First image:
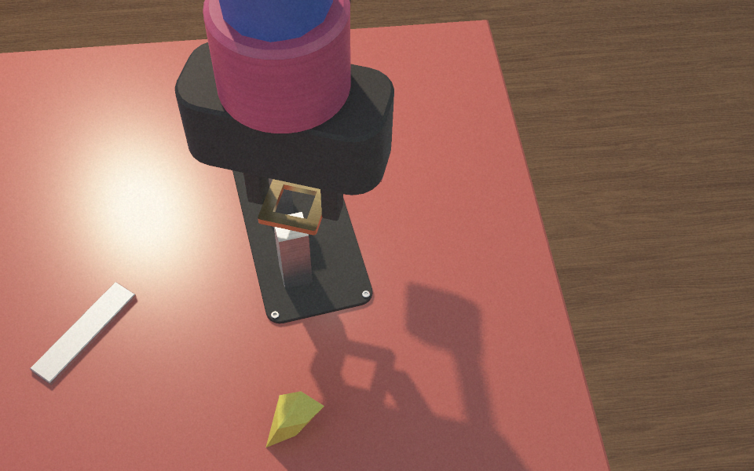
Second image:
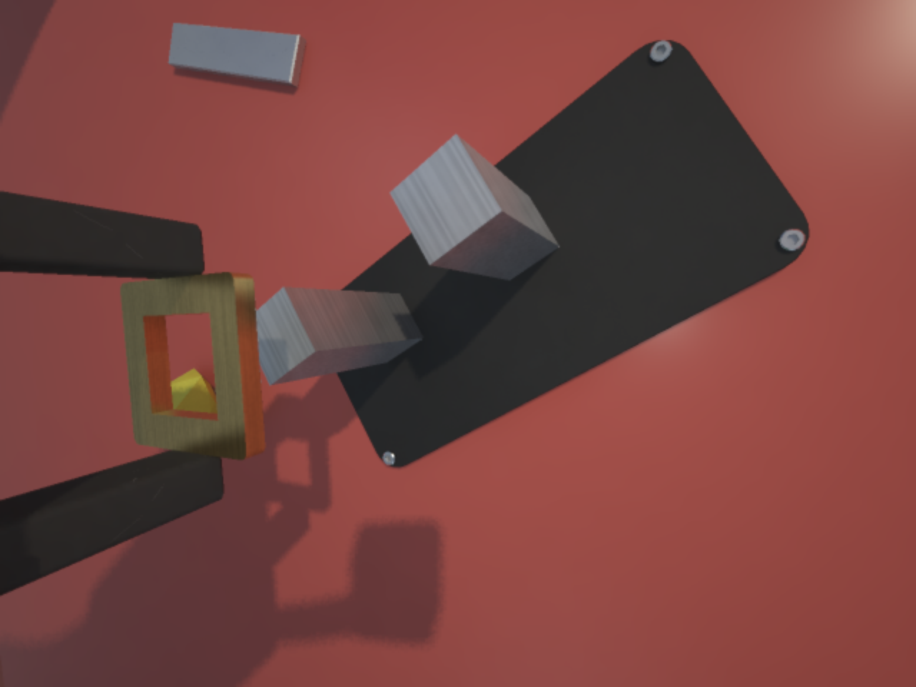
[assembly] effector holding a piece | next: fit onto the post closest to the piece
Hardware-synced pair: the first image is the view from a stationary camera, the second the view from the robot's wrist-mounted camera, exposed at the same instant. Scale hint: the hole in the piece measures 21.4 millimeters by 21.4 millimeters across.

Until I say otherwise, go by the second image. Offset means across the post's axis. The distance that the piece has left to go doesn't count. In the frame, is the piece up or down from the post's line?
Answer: It's down from the line in the frame.
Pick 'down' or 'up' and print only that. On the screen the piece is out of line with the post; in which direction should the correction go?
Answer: up
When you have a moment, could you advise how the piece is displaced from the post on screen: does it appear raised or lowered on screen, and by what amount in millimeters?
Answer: Lowered, 4.5 mm
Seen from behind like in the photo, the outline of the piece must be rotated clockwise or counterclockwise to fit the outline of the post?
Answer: counterclockwise
